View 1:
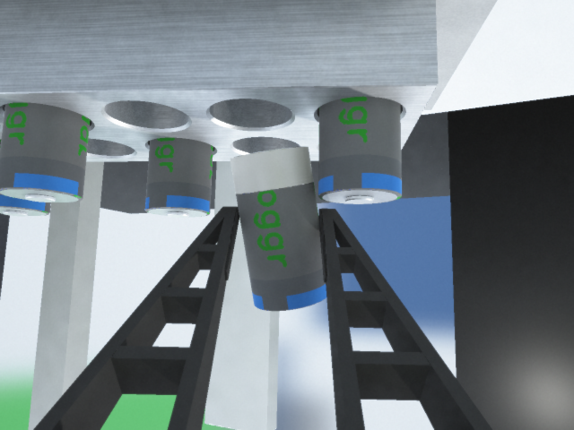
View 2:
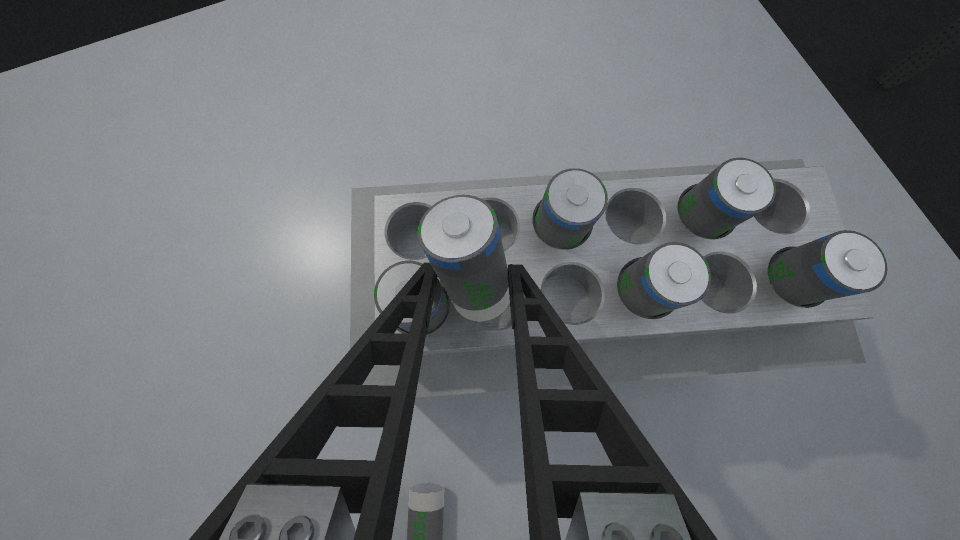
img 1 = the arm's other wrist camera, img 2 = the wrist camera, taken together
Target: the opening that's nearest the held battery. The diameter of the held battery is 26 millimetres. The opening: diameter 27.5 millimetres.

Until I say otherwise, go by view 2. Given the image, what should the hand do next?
Swing the held battery's rear end 10° to the right and 14° toward the bottom of the picture, pivoting on its leading end. Shift the held battery 6 mm to the right. Then guide it straight in.
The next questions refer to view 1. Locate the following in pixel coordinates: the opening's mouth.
(251, 116)
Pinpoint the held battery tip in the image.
(269, 152)
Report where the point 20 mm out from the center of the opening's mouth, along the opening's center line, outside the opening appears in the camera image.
(248, 175)
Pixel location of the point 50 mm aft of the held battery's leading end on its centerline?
(292, 298)
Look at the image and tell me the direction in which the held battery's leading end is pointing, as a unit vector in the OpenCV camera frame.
[-0.15, -0.98, -0.10]
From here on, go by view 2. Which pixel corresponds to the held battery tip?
(481, 293)
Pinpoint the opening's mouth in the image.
(495, 298)
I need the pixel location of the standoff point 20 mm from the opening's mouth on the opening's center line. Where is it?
(497, 289)
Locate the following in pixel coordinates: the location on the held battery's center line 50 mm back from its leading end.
(456, 226)
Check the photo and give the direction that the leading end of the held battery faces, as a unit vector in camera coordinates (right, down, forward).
[0.16, 0.48, 0.86]
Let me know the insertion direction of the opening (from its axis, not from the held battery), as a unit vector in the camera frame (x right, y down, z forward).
[0.00, 0.25, 0.97]
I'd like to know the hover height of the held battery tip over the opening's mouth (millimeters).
12 mm
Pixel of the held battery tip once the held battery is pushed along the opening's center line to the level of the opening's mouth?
(481, 298)
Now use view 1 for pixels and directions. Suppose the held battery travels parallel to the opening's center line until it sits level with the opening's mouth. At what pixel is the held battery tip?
(270, 116)
